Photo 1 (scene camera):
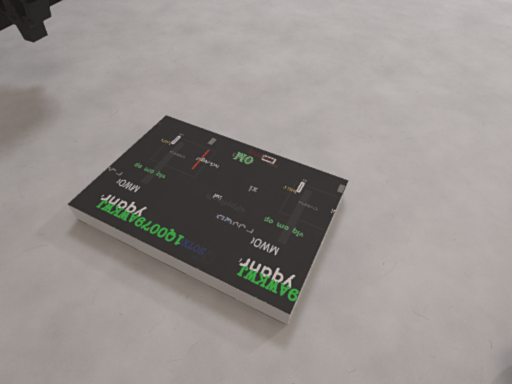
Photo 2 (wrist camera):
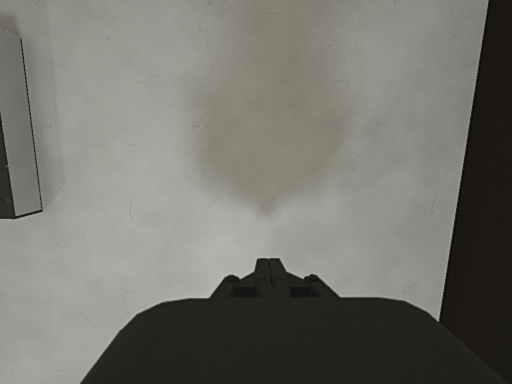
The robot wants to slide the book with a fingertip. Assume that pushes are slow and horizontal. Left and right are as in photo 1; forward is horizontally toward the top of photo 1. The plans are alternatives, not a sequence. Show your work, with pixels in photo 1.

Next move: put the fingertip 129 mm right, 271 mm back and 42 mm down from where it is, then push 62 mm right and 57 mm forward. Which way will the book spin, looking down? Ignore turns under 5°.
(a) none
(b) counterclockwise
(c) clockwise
Center of mass: (214, 199)
Path: (88, 284) to (188, 218)
The line of the push goes through the center of mass.
That leaves almost no lever to turn it.
Answer: a

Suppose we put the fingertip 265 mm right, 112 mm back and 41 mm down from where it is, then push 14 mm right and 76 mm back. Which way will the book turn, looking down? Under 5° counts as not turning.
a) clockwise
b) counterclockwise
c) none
Center of mass: (214, 199)
Path: (275, 136) to (295, 194)
Looking along the push, its line passes 69 mm left of the center of mass.
Pushing on the left turns it clockwise.
Answer: a

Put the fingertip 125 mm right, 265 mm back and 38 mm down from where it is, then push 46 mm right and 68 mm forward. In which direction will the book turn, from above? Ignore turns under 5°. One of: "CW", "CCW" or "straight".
Center of mass: (214, 199)
Path: (83, 273) to (166, 198)
Looking along the push, its line passes 33 mm left of the center of mass.
Pushing on the left turns it clockwise.
Answer: CW

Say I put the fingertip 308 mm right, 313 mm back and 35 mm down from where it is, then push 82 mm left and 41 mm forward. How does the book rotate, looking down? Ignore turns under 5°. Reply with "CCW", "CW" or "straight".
Center of mass: (214, 199)
Path: (360, 347) to (228, 283)
Looking along the push, its line passes 61 mm left of the center of mass.
Pushing on the left turns it clockwise.
Answer: CW

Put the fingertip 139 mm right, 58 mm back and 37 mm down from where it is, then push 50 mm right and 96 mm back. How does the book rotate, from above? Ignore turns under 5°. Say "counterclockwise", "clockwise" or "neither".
Center of mass: (214, 199)
Path: (159, 98) to (194, 161)
The line of the push goes through the center of mass.
The fingertip meets that side 52° from head-on, so it slides along it, and the force ends up right of the center of mass.
That turns it counterclockwise.
Answer: counterclockwise
